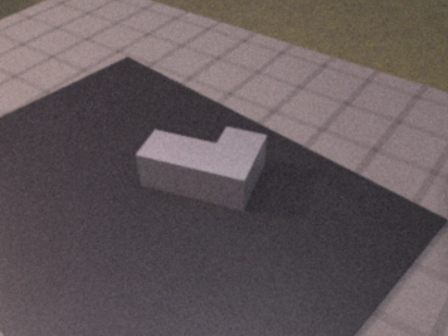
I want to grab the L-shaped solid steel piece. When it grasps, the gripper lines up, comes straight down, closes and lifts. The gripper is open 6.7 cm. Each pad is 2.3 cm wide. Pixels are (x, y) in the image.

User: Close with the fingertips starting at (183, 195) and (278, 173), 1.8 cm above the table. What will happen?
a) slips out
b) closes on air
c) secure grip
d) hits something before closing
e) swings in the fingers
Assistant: a
